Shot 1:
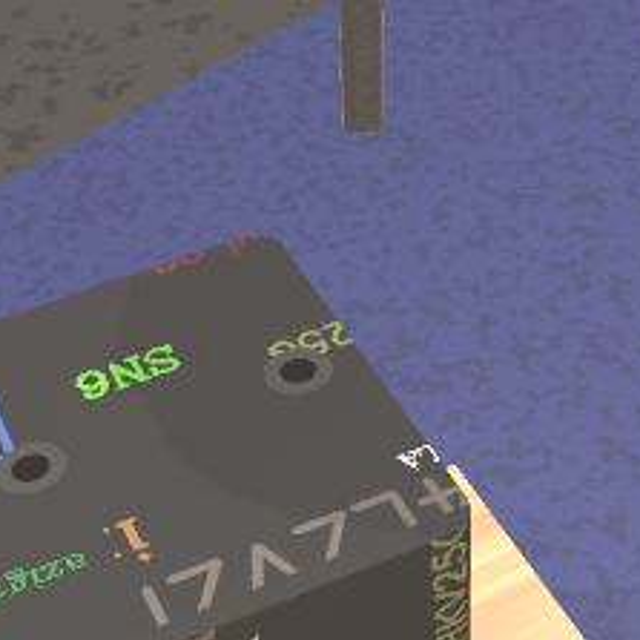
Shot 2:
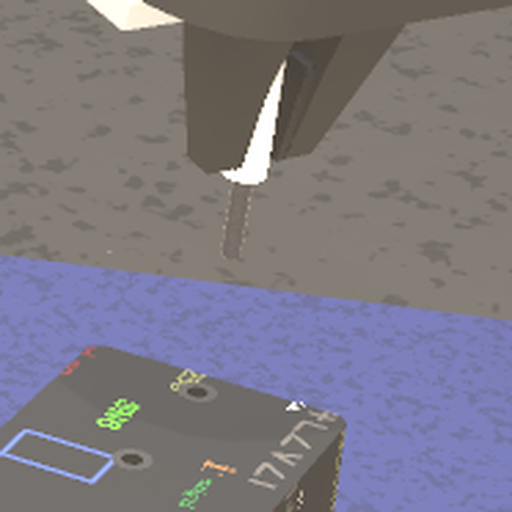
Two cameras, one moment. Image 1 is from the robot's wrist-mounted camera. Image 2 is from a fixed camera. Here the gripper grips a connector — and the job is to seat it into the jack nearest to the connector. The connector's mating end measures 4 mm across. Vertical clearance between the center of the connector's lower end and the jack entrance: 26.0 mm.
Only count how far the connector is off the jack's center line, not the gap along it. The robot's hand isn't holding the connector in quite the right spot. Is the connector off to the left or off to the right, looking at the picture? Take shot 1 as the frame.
It's off to the right.
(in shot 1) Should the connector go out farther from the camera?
No
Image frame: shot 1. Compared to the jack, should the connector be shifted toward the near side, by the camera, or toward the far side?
Toward the near side, 4 mm.
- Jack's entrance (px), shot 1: [298, 371]
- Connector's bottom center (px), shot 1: [362, 127]
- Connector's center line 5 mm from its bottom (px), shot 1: [361, 77]
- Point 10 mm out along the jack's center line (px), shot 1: [287, 297]
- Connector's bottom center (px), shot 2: [230, 256]
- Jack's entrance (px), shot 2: [197, 392]
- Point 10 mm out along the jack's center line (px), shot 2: [202, 348]
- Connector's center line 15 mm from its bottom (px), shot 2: [241, 187]
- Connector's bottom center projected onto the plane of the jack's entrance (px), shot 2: [216, 371]
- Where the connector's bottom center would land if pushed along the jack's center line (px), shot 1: [378, 340]
